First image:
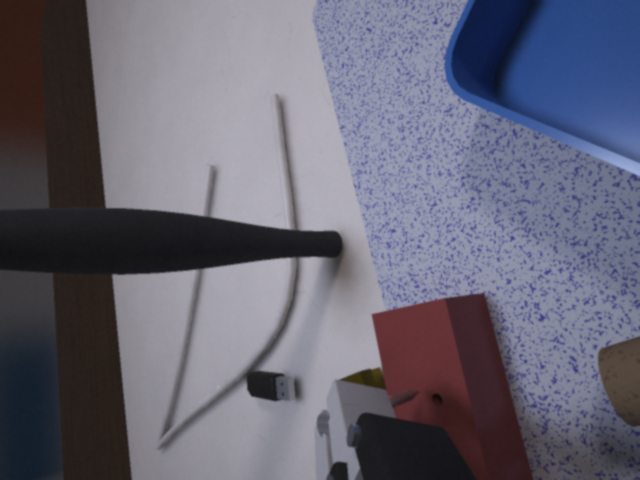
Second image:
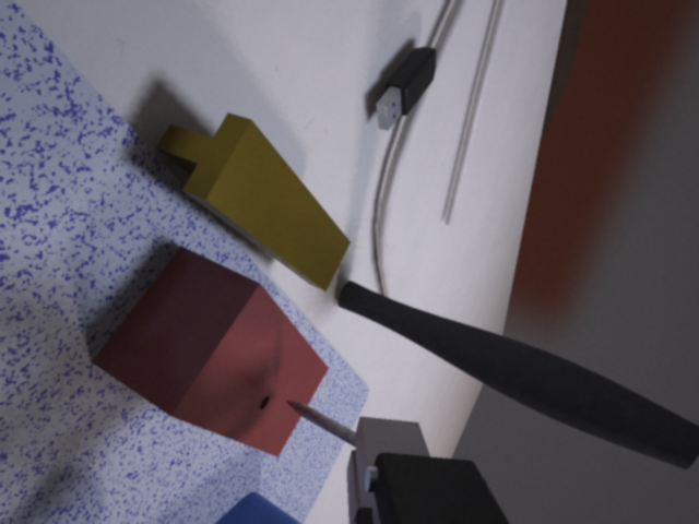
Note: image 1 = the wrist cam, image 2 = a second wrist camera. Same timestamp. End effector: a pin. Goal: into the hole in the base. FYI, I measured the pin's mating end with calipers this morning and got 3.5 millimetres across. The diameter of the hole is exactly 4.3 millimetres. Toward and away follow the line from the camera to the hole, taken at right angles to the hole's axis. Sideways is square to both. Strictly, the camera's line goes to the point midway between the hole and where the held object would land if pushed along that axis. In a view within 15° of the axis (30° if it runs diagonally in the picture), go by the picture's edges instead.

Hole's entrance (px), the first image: (437, 399)
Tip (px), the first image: (418, 391)
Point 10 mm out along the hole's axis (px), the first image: (419, 406)
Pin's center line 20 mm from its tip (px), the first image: (379, 406)
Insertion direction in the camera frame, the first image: [0.76, 0.02, 0.65]
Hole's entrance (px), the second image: (264, 402)
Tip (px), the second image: (286, 400)
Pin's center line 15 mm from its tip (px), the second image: (329, 424)
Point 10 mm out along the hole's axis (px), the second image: (292, 419)
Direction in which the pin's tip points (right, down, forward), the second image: [-0.85, -0.33, 0.40]
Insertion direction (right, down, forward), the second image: [-0.85, -0.35, 0.39]
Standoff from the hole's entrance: 4.0 mm
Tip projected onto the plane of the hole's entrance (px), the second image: (275, 394)
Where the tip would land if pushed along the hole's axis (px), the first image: (425, 389)
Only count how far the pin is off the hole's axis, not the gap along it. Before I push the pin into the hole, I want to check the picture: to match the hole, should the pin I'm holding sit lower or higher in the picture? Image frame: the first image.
lower
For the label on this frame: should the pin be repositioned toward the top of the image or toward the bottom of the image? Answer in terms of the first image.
Bottom
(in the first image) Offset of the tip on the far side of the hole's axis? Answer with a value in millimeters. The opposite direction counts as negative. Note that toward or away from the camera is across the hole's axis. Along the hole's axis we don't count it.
2.7
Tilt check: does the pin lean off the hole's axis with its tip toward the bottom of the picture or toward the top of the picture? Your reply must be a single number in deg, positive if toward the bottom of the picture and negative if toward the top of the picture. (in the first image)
-1
